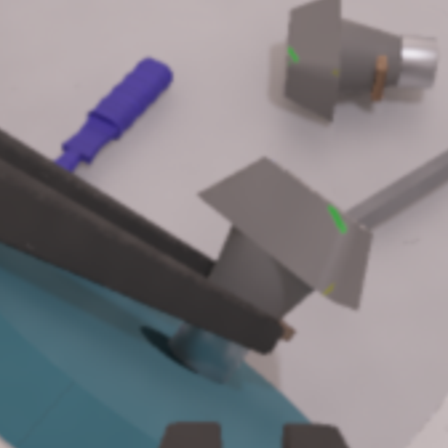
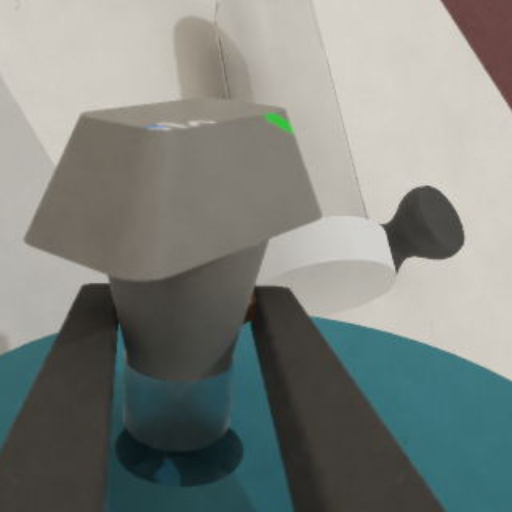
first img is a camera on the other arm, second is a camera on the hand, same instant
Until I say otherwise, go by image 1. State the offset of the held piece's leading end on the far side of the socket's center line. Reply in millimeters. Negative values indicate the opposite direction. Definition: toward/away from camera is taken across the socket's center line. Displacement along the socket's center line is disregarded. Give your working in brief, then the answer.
Image 1: tip at (197,363), socket at (174,350)
Image 2: tip at (176,421), socket at (179,446)
Let g be the gap along the axis, d the offset away from image 1's camera, and s the offset to the right in image 1
s ≈ 5.4 mm
In image 1 it looks 0.6 mm out along the axis: 0.98 g + 0.22 d = 0.6
In image 2 it looks -0.5 mm across the axis (right is positive): -0.96 d + 0.27 s = -0.5
Solving: g = 0.2 mm, d = 2.0 mm
=> 2.0
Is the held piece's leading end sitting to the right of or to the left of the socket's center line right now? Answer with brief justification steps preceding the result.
Tip at (197,363), socket at (174,350)
Gap along the axis ≈ 0.2 mm
Pushed straight in, it lands at (196,363)
Its miss has a component of 26.3 px to the right
Scale that way ≈ 4.88 px/mm
Offset = 26.3 / 4.88 = 5.4 mm
=> right
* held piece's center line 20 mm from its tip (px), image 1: (253,285)
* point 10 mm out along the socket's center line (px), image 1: (202,311)
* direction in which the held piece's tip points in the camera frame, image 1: [-0.58, 0.79, 0.18]
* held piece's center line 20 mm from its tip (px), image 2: (181,286)
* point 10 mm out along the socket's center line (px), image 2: (182,378)
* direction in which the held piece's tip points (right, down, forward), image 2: [-0.04, 0.95, 0.31]
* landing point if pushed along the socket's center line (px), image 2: (176,422)
